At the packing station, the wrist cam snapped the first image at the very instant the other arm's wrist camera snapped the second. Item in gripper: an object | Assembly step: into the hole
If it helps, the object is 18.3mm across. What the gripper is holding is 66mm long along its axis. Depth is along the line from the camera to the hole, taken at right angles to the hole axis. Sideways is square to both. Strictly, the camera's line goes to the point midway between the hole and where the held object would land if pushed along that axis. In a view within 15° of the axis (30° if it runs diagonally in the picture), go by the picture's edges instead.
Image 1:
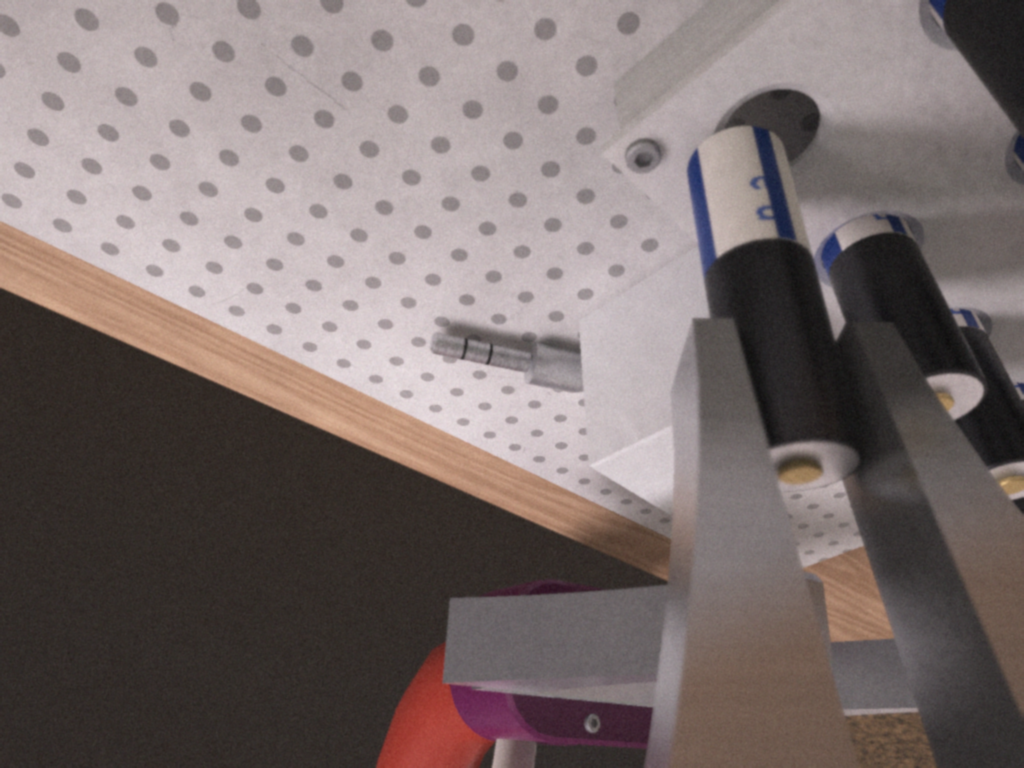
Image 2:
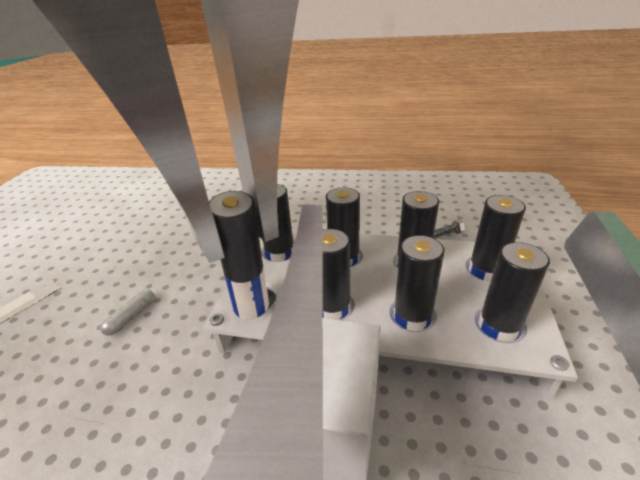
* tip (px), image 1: [734, 163]
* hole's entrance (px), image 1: [771, 139]
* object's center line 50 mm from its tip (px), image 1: [780, 382]
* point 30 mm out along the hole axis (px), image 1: [810, 244]
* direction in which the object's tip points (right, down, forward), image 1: [0.01, -0.85, 0.53]
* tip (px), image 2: [251, 305]
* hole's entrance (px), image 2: [258, 296]
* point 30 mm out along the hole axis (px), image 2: [248, 252]
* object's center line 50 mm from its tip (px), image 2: [236, 231]
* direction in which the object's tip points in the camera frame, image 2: [0.00, 0.74, 0.67]
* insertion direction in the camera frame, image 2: [0.05, 0.80, 0.60]
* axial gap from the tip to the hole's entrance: 1.1 mm
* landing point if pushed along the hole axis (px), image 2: [251, 306]
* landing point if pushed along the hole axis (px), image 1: [733, 160]
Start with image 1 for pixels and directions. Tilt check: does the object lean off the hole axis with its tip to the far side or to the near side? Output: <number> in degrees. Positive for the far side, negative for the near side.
-6
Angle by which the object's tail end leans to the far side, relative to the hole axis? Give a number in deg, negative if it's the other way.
6
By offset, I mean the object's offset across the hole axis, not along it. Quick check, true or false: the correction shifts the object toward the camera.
True
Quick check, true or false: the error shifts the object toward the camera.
False
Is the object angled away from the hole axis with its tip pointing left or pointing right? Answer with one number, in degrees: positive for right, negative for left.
4
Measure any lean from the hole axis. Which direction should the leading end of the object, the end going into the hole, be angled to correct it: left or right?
left
